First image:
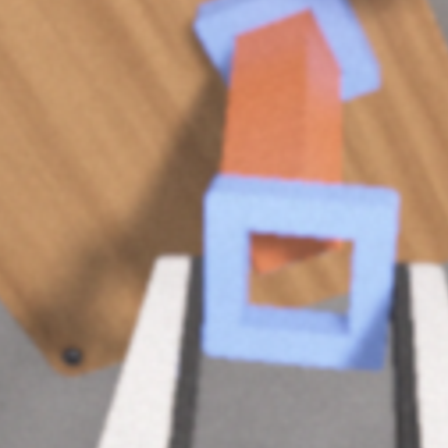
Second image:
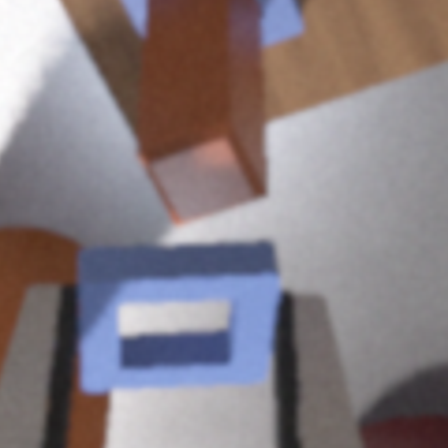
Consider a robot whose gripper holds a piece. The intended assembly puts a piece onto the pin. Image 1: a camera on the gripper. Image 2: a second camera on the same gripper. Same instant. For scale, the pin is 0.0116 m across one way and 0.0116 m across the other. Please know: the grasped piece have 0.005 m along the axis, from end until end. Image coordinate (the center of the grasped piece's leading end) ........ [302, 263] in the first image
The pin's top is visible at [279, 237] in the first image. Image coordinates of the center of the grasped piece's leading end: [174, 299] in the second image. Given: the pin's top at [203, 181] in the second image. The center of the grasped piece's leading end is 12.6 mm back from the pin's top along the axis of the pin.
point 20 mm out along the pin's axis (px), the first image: [274, 350]
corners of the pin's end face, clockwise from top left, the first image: [230, 221], [298, 199], [327, 251], [261, 273]
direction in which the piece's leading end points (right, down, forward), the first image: [0.14, -0.45, 0.88]
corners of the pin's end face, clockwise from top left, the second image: [149, 164], [224, 138], [255, 198], [182, 223]
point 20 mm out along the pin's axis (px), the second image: [201, 298]
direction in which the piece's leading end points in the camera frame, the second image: [-0.07, -0.80, 0.60]
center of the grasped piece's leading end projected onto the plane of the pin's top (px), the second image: [176, 227]
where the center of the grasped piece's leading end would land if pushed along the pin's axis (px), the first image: [304, 195]

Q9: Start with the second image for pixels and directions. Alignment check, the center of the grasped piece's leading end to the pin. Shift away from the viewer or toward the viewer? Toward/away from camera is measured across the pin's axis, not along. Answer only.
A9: toward

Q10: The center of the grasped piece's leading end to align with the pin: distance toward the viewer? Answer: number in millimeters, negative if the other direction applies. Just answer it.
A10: 6.7

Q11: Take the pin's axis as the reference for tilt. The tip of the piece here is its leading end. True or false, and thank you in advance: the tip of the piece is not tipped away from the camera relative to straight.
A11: True

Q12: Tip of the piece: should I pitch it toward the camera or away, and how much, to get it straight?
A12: Away, 13°

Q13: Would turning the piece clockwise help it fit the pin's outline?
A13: No.
